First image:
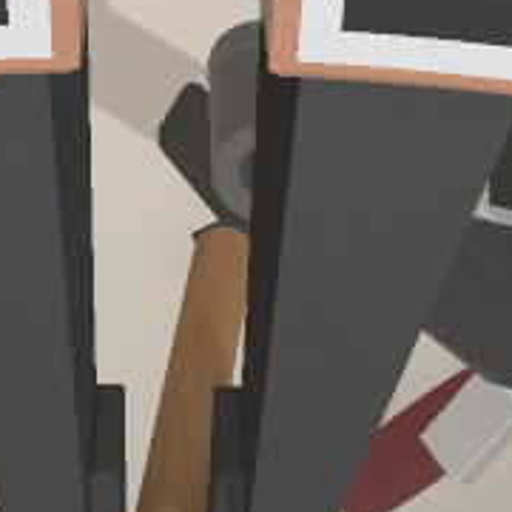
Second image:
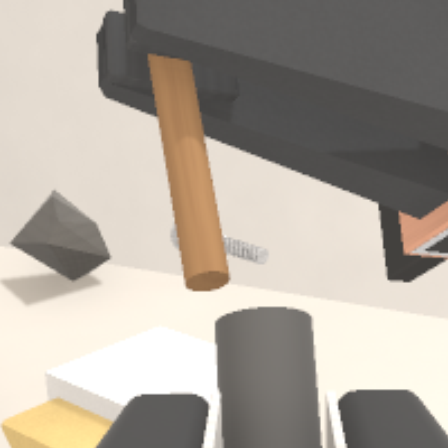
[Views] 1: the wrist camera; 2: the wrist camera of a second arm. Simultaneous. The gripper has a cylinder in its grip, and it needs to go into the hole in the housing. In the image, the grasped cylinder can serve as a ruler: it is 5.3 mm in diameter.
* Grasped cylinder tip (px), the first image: [224, 249]
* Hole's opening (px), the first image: [273, 174]
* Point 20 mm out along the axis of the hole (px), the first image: [286, 302]
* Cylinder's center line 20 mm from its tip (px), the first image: [194, 401]
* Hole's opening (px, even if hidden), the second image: [263, 322]
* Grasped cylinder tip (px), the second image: [207, 281]
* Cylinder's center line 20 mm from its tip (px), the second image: [182, 136]
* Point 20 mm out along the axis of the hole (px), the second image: [253, 161]
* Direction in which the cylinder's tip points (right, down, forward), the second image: [0.18, 0.91, -0.37]
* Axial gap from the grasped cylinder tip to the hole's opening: 5.9 mm
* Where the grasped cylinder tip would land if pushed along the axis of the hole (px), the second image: [210, 330]
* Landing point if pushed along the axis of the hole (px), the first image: [223, 215]
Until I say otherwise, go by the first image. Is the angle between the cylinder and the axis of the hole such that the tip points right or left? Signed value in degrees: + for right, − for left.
8
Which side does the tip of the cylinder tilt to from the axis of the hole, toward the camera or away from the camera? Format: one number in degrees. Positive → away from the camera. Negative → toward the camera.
-3
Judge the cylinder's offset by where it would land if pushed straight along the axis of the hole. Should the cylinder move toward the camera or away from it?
toward
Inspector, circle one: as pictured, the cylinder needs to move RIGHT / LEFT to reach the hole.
Right
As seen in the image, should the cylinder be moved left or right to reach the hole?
Right
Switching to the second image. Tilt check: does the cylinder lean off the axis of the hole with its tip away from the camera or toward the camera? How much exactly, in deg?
6° toward
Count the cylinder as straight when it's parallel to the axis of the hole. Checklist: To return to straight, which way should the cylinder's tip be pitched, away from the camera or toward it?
The tip should be pitched 6° away from the camera.
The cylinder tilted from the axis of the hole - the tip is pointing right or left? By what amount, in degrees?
6° right
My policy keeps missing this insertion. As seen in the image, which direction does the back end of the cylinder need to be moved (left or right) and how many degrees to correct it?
Right, 6 degrees
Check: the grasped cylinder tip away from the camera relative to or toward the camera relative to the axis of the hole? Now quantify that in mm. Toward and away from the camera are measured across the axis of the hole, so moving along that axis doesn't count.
1.9 mm away
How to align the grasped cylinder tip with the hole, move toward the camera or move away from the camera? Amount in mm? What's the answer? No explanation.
1.9 mm toward
